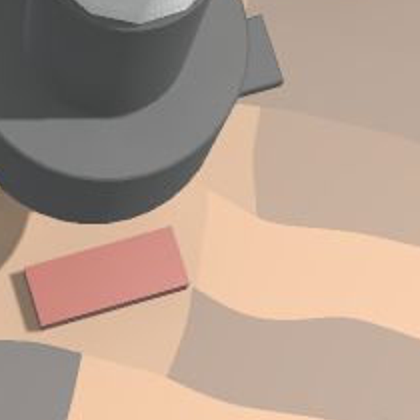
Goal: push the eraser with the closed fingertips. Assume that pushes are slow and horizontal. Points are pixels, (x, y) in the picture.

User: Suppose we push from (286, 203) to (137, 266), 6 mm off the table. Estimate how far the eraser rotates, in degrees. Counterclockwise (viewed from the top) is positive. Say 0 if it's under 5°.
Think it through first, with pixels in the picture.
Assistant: In the picture, it goes mostly left.
The center of mass is at (105, 278).
The push's line passes through the center of mass.
Pushing left, through the center of mass, slides it with almost no turn.
Answer: 0
